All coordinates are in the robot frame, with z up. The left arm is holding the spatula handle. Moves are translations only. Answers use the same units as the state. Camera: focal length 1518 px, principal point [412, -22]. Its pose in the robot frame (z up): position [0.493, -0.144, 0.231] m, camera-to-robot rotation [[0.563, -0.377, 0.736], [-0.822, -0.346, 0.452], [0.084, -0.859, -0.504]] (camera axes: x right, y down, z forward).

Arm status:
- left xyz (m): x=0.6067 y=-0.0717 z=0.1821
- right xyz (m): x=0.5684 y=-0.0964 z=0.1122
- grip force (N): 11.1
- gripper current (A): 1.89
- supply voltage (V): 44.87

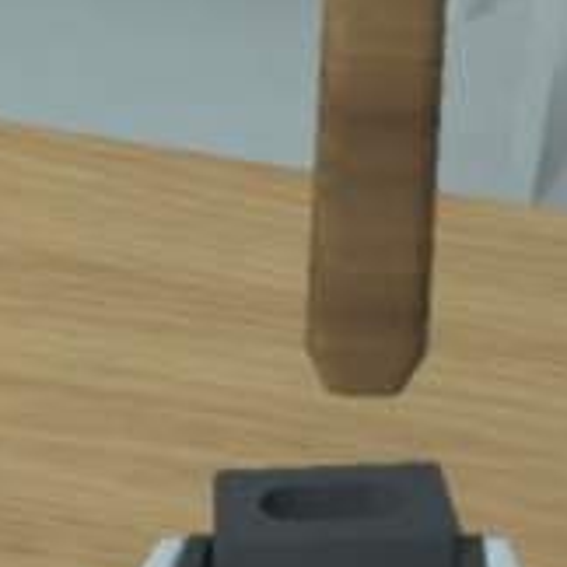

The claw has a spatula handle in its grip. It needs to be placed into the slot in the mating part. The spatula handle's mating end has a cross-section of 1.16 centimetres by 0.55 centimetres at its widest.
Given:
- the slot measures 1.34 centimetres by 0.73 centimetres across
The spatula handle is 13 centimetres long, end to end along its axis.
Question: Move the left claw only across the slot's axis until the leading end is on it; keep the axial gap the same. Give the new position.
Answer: x=0.6014 y=-0.0720 z=0.1840
